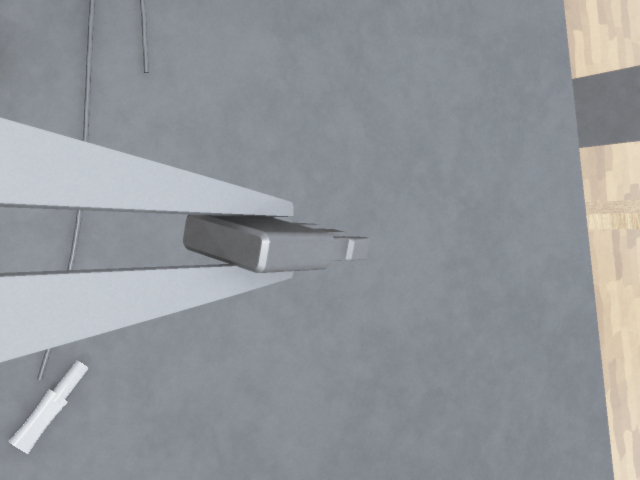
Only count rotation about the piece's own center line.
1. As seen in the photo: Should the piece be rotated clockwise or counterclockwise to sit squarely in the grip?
counterclockwise
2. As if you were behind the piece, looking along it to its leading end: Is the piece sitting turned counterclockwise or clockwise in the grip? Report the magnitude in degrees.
clockwise, 13°
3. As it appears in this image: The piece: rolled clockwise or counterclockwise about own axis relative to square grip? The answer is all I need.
clockwise
